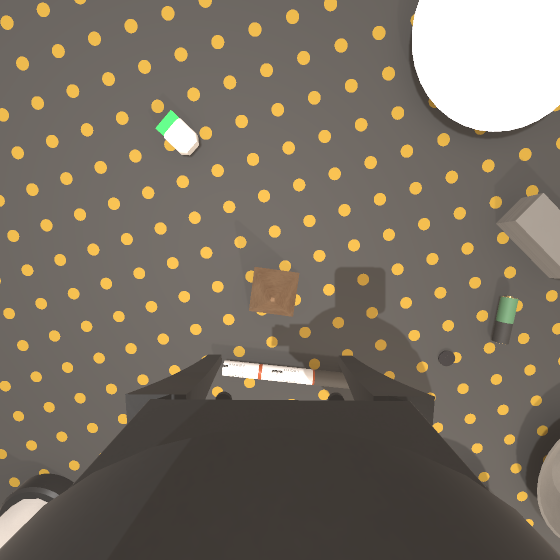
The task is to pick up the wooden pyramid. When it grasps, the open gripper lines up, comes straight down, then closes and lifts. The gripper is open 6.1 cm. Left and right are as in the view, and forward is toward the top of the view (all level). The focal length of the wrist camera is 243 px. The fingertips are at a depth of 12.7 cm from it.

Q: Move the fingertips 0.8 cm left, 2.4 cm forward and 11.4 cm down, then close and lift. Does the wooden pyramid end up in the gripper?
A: No

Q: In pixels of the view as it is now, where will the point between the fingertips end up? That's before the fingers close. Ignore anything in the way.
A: (272, 285)

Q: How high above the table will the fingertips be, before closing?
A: 2.9 cm

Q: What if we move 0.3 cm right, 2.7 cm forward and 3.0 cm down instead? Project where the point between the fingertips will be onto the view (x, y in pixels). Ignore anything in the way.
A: (284, 297)

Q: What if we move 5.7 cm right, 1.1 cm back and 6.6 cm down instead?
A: (351, 336)

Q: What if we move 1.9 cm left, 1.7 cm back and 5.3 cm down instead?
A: (255, 350)

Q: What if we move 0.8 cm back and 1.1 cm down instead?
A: (280, 364)
